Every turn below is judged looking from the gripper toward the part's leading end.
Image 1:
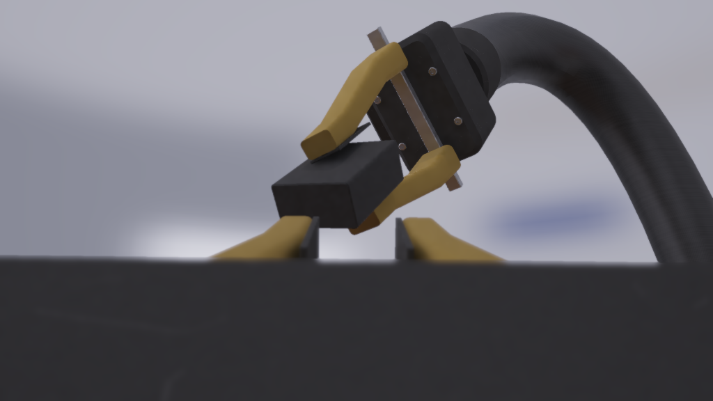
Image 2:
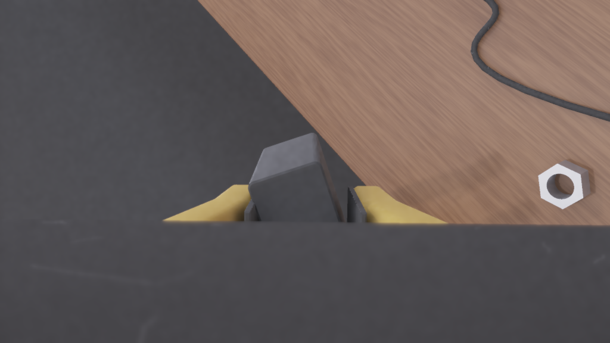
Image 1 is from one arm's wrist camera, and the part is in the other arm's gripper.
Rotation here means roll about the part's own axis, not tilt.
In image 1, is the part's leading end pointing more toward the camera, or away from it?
toward
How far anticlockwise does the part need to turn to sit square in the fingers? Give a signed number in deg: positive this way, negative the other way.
-19
